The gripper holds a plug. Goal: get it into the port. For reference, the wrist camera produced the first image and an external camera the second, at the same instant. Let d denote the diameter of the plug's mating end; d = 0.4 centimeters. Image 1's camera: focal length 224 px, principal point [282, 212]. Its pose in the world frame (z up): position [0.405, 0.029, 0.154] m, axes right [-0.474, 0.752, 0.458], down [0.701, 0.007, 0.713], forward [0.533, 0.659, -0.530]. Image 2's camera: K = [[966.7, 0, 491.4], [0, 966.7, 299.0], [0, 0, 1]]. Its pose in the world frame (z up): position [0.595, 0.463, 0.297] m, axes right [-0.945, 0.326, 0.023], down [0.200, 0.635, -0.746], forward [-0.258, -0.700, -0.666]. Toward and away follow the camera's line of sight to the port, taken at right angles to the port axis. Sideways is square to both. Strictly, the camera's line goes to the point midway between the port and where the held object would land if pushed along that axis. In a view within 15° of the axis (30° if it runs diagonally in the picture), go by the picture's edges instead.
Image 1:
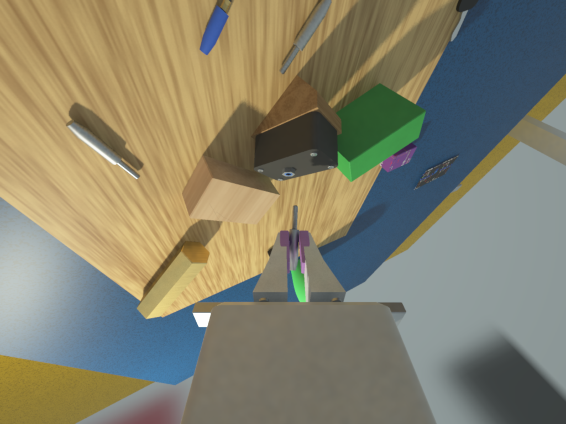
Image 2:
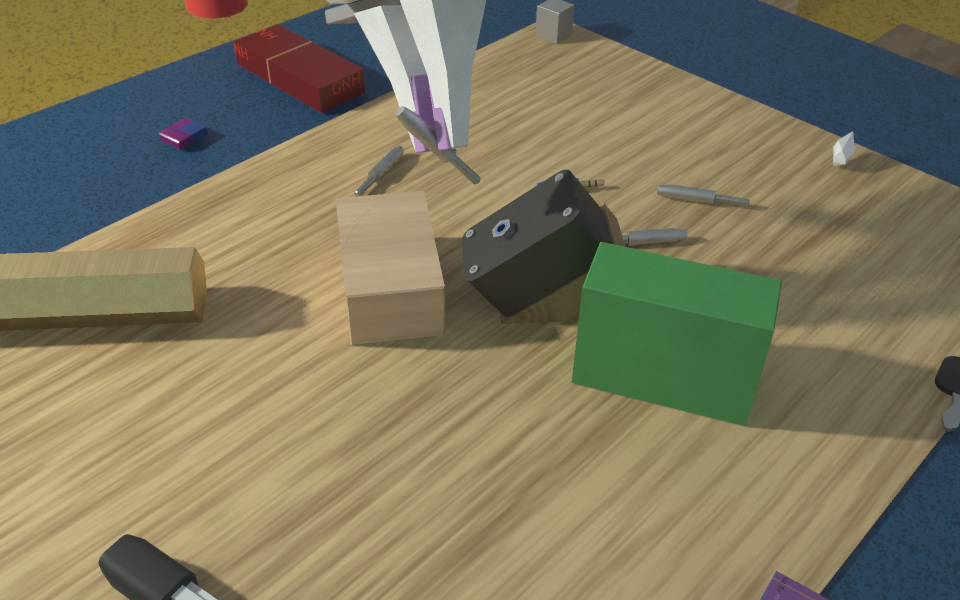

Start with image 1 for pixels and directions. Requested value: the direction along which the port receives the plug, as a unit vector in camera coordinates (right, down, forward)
[0.02, -0.98, 0.21]
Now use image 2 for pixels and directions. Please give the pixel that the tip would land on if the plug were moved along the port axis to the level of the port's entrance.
[514, 220]
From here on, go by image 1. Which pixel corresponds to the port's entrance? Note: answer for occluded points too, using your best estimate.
[288, 174]
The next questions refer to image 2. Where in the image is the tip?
[477, 181]
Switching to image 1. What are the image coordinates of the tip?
[295, 205]
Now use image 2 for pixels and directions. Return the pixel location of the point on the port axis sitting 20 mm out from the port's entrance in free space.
[473, 199]
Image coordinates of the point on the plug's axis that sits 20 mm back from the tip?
[446, 152]
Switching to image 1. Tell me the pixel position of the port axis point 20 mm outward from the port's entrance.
[288, 198]
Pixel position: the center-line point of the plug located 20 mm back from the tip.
[294, 232]
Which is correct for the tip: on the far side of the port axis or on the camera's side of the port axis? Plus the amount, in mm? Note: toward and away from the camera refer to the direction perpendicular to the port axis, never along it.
3.8 mm to the camera's side
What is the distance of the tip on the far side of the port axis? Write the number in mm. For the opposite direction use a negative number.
-3.8
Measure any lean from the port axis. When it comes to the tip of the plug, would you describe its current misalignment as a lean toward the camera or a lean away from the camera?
Toward
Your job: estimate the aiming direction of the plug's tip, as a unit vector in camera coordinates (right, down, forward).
[0.05, -0.99, 0.13]
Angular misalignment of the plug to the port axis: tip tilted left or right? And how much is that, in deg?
2° right
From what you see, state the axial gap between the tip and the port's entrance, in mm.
26.4
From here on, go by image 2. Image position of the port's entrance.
[501, 228]
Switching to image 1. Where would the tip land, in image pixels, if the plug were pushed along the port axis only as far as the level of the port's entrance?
[295, 172]
